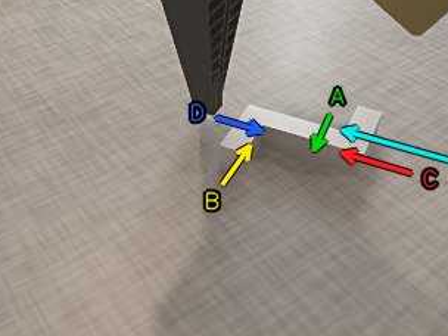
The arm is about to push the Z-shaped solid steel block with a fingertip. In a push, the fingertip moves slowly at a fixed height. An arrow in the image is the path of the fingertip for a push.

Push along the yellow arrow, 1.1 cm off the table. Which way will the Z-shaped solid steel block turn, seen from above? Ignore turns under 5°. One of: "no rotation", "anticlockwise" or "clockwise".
clockwise
